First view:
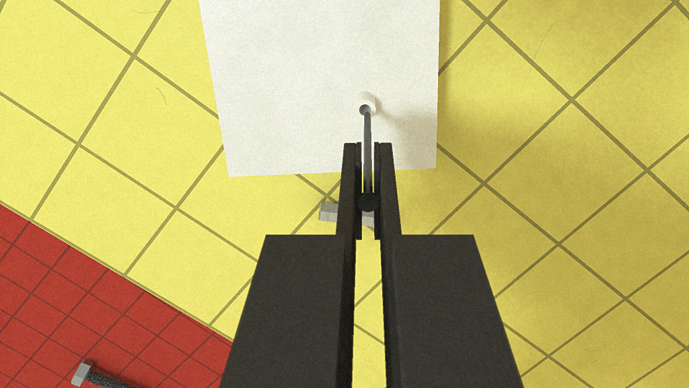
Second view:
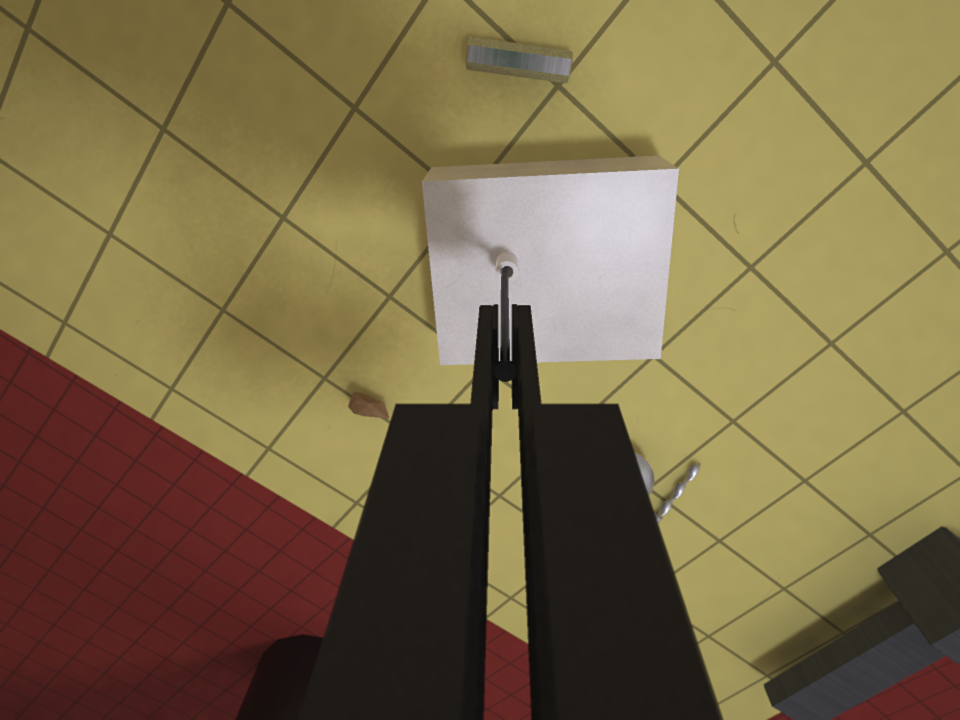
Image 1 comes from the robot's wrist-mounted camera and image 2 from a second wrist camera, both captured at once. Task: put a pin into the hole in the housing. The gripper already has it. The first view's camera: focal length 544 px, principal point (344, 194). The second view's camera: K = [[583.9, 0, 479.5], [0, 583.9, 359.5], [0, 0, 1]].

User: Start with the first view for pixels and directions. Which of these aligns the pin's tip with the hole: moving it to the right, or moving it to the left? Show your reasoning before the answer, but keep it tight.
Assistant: Tip at (367, 111), hole at (365, 110)
Gap along the axis ≈ 1.8 mm
Pushed straight in, it lands at (367, 110)
Its miss has a component of 2.2 px to the right
Scale that way ≈ 2.78 px/mm
Offset = 2.2 / 2.78 = 0.8 mm
=> Left
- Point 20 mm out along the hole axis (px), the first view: (365, 130)
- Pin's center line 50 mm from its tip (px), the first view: (367, 171)
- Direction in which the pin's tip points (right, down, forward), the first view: [0.03, -0.46, 0.89]
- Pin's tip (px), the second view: (504, 273)
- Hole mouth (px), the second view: (506, 272)
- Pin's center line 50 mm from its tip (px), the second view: (505, 338)
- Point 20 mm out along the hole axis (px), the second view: (506, 293)
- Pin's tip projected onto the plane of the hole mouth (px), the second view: (504, 272)
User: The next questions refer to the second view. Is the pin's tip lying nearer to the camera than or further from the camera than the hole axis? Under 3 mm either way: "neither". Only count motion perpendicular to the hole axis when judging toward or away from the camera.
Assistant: neither
